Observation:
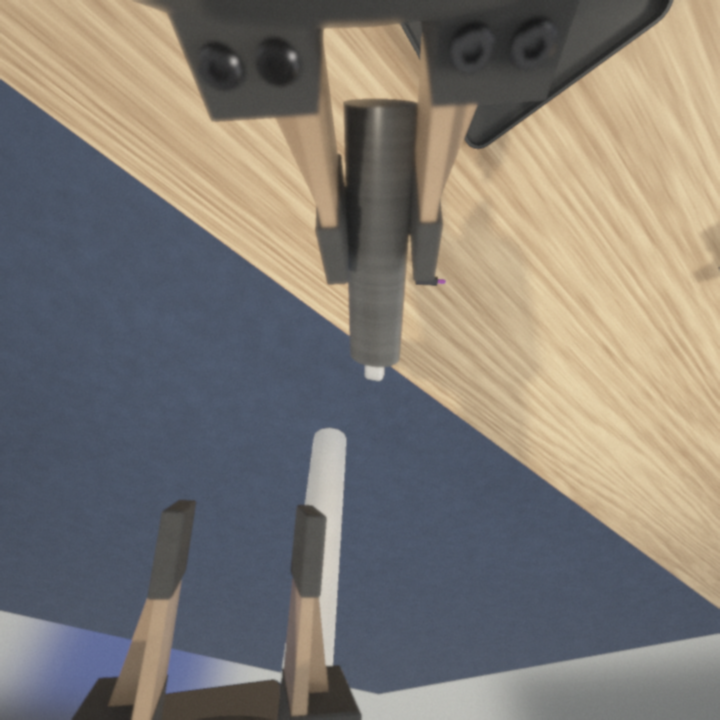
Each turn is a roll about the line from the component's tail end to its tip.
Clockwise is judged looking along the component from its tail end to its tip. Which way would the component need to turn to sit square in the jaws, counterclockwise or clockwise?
counterclockwise

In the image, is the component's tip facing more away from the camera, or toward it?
away
